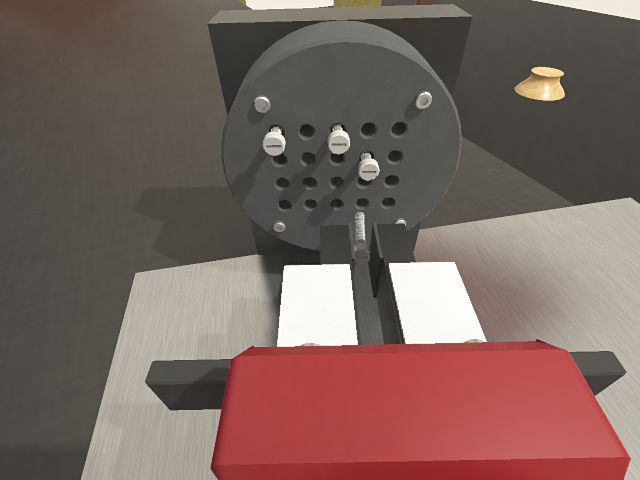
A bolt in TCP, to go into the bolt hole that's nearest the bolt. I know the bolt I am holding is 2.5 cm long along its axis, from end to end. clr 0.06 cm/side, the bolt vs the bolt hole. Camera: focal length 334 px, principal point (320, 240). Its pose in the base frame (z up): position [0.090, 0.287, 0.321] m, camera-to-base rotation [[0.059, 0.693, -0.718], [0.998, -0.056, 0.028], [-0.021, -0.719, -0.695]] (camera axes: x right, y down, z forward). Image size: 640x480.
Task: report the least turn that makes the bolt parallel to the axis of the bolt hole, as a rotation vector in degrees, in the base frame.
[0, 4, 5]
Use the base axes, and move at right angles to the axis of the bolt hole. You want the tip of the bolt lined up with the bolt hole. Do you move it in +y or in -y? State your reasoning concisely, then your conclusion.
Move right ≈ 1.8 mm, along [0.05, 0.98, 0.18]
Move away from the camera ≈ -0.3 mm, along [0.01, 0.18, -0.98]
y: 1.8 × 0.98 + -0.3 × 0.18 = 1.7 mm
Answer: +y
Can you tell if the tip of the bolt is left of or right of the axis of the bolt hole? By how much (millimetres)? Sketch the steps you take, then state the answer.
Tip at (359, 215), bolt hole at (362, 203)
Gap along the axis ≈ 7.1 mm
Pushed straight in, it lands at (358, 205)
Its miss has a component of 4.2 px left
Scale that way ≈ 2.33 px/mm
Offset = 4.2 / 2.33 = 1.8 mm
Answer: 1.8 mm left
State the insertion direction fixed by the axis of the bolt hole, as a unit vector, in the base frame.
[-1.00, 0.05, 0.00]
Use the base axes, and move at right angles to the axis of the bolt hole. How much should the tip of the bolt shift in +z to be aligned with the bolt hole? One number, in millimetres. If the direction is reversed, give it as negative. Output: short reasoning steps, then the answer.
Move right ≈ 1.8 mm, along [0.05, 0.98, 0.18]
Move away from the camera ≈ -0.3 mm, along [0.01, 0.18, -0.98]
z: 1.8 × 0.18 + -0.3 × -0.98 = 0.6 mm
Answer: 0.6
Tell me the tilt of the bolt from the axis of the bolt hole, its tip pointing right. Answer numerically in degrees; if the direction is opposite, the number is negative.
4
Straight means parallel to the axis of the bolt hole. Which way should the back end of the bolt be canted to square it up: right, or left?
It should be canted right.
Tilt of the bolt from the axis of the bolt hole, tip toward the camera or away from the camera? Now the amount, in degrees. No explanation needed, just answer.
4° away
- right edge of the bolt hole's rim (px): (368, 202)
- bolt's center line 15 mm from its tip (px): (360, 238)
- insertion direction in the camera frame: [-0.01, -0.70, 0.72]
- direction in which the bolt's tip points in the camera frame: [0.08, -0.65, 0.76]
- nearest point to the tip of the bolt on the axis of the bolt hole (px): (363, 214)
